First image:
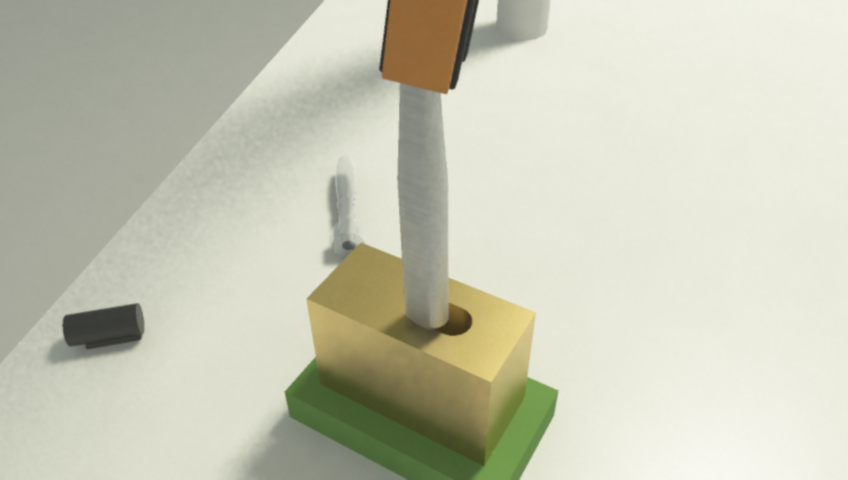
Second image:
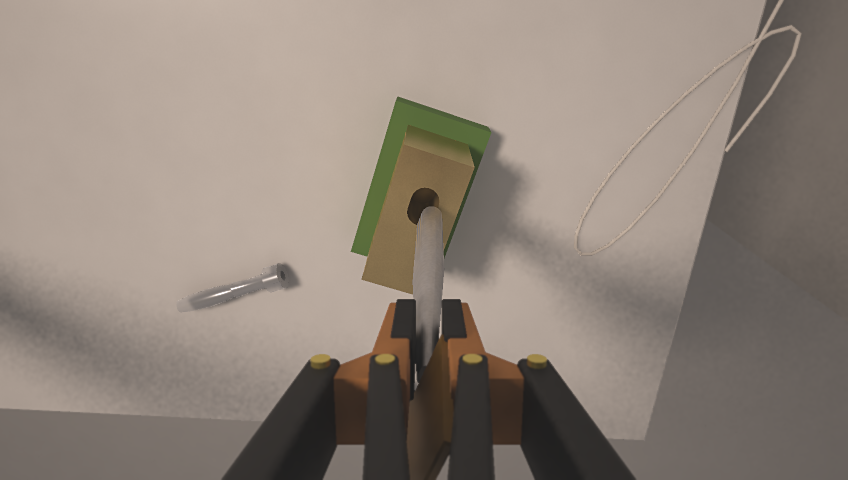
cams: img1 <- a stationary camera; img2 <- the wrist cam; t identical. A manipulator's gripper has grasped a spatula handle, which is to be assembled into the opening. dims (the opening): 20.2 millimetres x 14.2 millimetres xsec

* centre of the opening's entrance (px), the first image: [445, 317]
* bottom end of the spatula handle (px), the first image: [426, 321]
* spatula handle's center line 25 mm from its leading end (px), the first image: [425, 269]
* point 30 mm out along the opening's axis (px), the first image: [446, 255]
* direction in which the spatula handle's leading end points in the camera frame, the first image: [0.02, 0.75, 0.66]
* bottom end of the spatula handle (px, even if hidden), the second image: [429, 218]
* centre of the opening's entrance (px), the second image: [423, 206]
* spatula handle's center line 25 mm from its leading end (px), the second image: [429, 238]
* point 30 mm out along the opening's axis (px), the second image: [422, 229]
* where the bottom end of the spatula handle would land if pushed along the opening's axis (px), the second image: [429, 218]
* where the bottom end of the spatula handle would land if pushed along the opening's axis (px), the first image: [426, 321]

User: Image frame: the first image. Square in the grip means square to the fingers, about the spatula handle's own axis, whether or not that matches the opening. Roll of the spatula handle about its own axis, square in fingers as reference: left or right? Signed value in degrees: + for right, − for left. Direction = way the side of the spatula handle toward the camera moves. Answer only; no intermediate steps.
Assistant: -21

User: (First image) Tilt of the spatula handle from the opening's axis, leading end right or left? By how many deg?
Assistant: 1 degree right

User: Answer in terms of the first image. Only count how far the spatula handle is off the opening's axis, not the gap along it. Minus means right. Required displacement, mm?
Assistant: -6.5 mm

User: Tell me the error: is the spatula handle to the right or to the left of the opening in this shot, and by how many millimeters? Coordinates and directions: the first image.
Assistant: To the left, 6.5 millimeters

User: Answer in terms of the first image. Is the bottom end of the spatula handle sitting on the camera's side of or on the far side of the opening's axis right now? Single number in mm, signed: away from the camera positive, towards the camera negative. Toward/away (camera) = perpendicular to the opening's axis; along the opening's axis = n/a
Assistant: -1.9

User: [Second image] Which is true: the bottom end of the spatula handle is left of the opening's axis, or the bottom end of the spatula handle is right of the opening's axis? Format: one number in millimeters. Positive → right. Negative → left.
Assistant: 3.3
